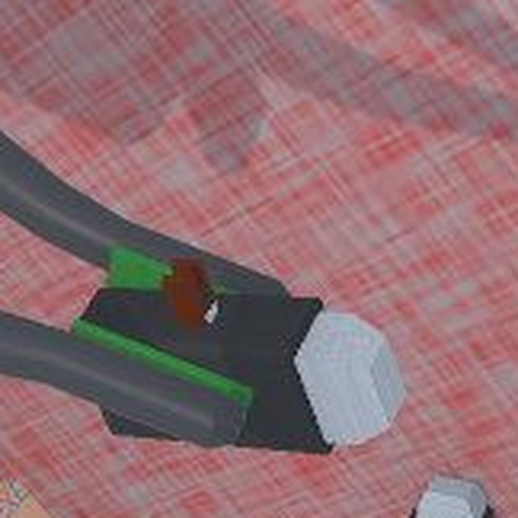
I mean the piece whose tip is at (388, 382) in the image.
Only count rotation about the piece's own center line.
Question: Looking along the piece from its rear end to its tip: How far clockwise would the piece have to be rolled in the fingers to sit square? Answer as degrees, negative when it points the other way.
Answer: 1

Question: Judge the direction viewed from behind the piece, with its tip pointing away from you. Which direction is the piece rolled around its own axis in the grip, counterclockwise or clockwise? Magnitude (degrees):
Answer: 1° counterclockwise
